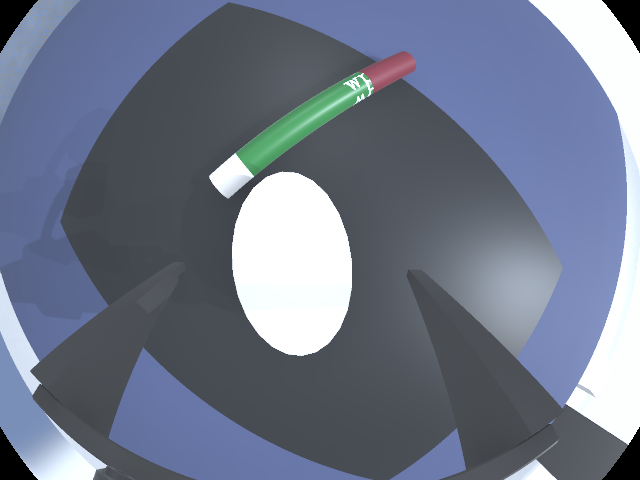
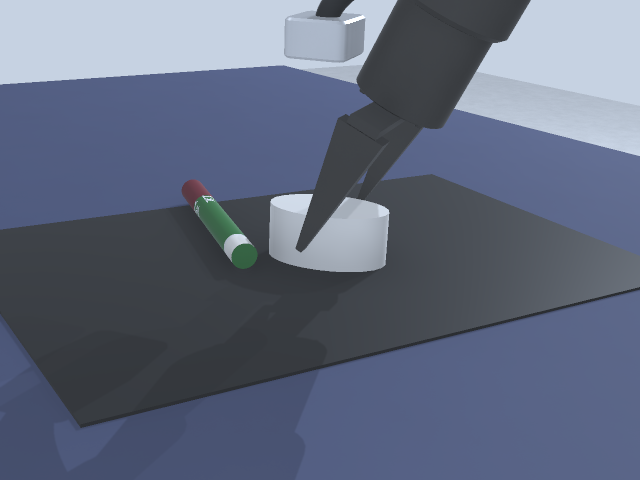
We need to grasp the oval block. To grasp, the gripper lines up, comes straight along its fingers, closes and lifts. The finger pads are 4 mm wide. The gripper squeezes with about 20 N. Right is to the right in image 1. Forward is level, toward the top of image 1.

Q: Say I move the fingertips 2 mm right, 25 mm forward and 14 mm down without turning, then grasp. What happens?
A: It's held firmly, and lifts cleanly.
